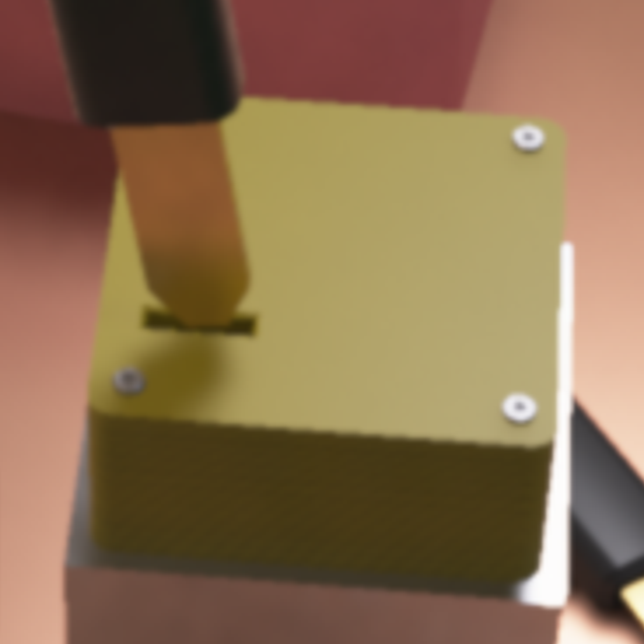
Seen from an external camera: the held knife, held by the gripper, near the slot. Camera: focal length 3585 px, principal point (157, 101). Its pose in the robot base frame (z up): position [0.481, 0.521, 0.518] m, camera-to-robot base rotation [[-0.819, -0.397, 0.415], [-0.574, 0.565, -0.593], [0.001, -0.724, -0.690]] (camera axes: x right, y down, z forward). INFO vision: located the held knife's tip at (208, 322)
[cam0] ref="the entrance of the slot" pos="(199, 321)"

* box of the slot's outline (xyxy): [143, 308, 255, 334]
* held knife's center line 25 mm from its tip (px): (180, 193)
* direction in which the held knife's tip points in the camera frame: [0.15, 0.72, 0.68]
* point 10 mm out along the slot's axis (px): (200, 270)
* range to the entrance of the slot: 49.2 cm
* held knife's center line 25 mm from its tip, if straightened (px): (210, 193)
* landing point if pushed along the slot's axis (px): (208, 332)

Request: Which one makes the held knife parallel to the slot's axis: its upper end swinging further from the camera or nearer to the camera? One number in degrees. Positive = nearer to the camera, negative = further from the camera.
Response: 0

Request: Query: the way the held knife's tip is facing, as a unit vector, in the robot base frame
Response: [-0.13, -0.08, -0.99]

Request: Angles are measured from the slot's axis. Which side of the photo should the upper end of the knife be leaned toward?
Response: The right.

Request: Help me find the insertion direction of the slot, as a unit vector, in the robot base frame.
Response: [0.00, 0.00, -1.00]

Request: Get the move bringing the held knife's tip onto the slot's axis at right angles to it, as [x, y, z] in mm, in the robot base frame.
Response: [2.1, -1.0, 0.0]

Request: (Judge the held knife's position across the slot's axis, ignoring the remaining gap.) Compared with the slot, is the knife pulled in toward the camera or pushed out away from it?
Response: Pulled in

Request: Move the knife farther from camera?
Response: Yes
